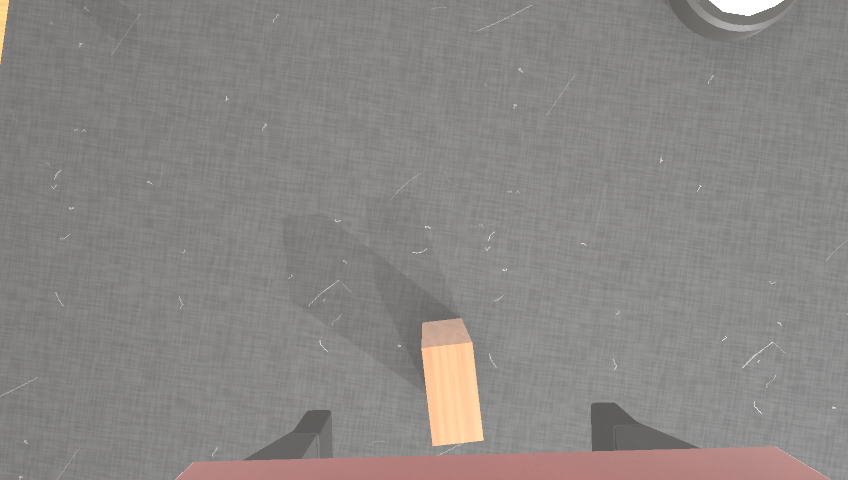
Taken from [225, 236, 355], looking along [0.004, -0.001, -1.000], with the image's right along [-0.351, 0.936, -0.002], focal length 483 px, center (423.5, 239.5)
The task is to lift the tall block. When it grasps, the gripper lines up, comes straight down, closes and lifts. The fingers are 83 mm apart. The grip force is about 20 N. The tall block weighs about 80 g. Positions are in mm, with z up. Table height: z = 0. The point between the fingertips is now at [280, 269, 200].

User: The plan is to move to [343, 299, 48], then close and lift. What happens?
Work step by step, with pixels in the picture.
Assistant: Open fingertips: [387, 448] and [518, 445]
Their height above the table: 48 mm
Way in: clear.
Between the pads: nothing. They close 8 mm to the side of it.
Answer: The fingers miss it, and close on air.

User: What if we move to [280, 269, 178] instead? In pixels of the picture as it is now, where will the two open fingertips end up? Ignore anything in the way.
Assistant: [343, 413] and [570, 407]

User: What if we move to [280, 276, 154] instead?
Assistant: [368, 398] and [568, 392]

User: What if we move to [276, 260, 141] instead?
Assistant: [343, 367] and [530, 362]

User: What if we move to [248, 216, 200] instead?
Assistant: [213, 285] and [471, 278]

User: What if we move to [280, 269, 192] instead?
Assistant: [336, 428] and [583, 421]

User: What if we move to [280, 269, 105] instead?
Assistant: [367, 361] and [528, 357]

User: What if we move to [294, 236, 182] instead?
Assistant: [242, 419] and [473, 413]
